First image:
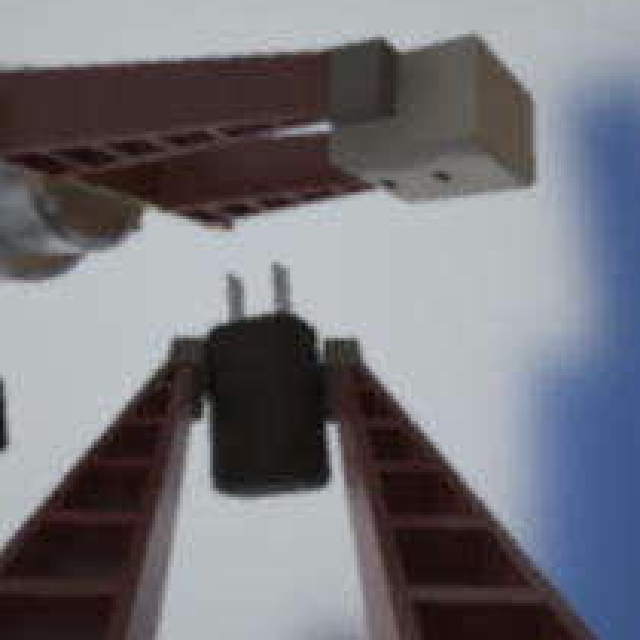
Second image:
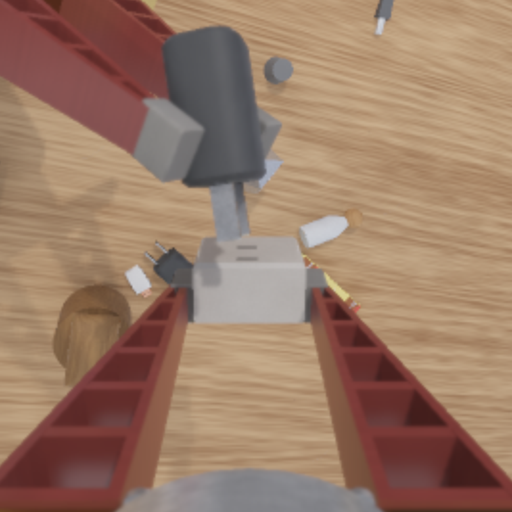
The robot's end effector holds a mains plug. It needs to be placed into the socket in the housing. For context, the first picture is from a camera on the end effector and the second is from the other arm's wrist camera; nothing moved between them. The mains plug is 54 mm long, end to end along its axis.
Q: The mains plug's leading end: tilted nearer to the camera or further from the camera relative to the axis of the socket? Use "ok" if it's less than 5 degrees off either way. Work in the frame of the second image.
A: nearer

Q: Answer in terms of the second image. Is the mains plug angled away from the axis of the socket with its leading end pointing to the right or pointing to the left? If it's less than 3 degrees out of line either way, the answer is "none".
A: right

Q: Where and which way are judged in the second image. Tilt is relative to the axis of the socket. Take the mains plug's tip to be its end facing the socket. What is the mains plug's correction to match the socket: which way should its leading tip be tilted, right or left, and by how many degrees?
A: Left, 8 degrees

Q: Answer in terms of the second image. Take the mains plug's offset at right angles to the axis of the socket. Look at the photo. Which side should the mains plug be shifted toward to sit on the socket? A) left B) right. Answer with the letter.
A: B

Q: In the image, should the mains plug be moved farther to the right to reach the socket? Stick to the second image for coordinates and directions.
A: Yes

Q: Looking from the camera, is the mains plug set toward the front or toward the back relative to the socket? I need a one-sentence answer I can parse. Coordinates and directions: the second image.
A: It is set toward the front.

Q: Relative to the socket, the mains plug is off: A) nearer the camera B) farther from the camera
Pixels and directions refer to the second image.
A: A

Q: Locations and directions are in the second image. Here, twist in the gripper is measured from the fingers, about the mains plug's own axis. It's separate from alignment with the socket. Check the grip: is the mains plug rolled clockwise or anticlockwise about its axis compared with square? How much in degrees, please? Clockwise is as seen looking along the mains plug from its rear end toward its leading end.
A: 25 degrees anticlockwise
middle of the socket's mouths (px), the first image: (415, 180)
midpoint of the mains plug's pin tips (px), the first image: (256, 271)
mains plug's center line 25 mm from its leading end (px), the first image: (263, 366)
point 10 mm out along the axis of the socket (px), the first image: (415, 223)
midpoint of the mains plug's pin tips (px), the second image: (234, 238)
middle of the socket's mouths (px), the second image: (247, 252)
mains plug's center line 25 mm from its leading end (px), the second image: (221, 147)
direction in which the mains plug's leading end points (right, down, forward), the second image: [0.14, 0.99, 0.02]
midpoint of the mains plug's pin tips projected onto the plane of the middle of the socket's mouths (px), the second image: (235, 300)
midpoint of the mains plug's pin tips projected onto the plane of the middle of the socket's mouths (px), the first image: (258, 200)
